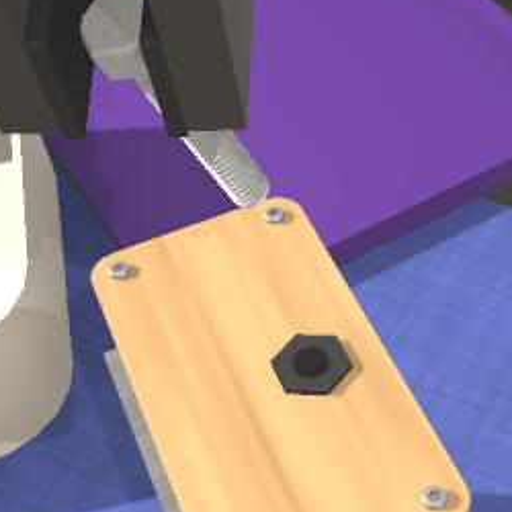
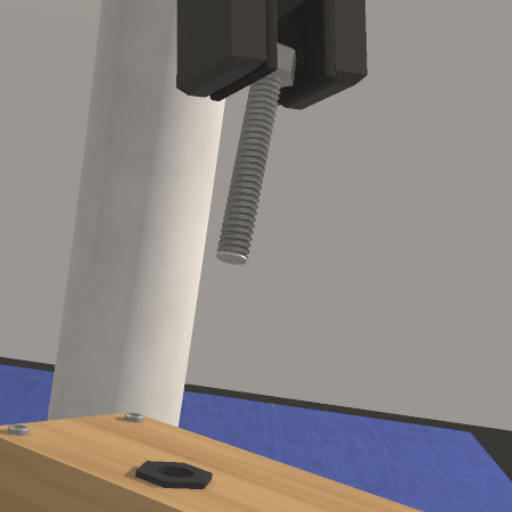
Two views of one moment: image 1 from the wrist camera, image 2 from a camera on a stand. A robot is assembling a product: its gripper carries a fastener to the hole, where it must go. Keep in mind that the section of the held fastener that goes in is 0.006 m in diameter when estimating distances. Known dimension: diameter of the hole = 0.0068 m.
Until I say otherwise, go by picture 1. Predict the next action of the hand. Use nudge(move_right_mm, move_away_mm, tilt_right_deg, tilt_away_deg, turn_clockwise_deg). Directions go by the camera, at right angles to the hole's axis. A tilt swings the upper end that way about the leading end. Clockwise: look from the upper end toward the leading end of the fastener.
nudge(3.7, -2.1, 15, 16, 0)
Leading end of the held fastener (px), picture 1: (251,191)
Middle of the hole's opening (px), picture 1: (311,362)
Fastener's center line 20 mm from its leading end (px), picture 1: (195,119)
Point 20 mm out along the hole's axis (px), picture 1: (295,282)
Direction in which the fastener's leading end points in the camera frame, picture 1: [0.25, 0.35, 0.90]
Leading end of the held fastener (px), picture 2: (231,259)
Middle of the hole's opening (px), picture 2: (174,471)
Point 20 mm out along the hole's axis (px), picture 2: (191,359)
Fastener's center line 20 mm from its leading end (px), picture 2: (251,157)
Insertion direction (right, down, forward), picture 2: [-0.15, 0.99, 0.00]
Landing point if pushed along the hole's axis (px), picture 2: (198,474)
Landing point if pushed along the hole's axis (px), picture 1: (287,357)
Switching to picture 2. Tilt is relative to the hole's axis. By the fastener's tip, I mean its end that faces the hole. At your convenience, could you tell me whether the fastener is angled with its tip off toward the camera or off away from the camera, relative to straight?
Toward
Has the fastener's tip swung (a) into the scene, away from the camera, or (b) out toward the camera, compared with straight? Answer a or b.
b
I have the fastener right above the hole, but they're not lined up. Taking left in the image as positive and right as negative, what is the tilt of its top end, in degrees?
-3°
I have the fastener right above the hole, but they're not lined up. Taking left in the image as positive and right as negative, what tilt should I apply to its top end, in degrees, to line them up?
3°
